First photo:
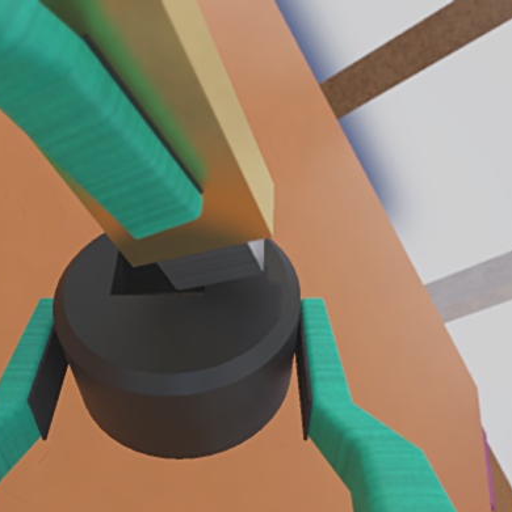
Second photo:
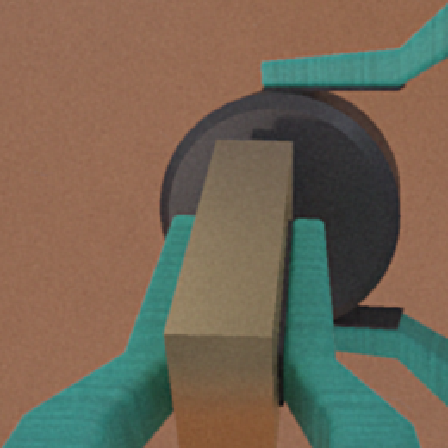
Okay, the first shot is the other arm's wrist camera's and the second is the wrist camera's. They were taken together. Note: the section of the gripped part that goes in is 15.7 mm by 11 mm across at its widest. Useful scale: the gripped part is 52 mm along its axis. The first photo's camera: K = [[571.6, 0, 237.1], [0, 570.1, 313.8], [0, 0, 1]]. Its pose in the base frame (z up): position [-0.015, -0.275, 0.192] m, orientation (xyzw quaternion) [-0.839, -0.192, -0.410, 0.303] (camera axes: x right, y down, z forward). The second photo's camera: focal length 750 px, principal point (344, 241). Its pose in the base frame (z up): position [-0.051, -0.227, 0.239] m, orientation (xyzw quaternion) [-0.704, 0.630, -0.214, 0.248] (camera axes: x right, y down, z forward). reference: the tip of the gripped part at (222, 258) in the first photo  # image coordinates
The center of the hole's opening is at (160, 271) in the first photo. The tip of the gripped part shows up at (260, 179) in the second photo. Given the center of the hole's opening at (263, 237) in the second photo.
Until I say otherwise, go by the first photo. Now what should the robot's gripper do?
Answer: Swing the gripped part's rear end 21 degrees right, pivoting on its tip. Twist it 4 degrees counterclockwise, as seen from its rear end. Move the gripped part 11.2 mm left and 2.0 mm away from the camera. Then slide it straight in.
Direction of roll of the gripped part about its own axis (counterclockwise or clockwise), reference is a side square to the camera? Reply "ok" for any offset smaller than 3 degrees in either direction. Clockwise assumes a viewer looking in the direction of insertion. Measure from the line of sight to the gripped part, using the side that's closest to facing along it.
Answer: clockwise
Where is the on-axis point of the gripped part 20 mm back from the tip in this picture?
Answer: (172, 174)
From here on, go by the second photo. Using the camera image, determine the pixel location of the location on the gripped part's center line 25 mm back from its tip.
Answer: (246, 268)
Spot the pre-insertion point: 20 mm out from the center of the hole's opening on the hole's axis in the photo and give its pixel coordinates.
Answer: (241, 270)
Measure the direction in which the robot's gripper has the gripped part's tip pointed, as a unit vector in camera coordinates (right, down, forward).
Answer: [-0.01, -0.59, 0.81]
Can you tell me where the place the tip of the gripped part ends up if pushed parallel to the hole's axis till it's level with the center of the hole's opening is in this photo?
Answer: (264, 175)
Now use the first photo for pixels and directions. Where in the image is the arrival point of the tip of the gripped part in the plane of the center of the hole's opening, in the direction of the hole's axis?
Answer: (222, 273)
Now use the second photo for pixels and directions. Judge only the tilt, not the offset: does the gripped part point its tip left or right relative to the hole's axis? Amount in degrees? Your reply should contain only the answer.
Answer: 4 degrees left
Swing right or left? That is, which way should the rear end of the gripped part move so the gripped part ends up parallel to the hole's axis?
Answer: left
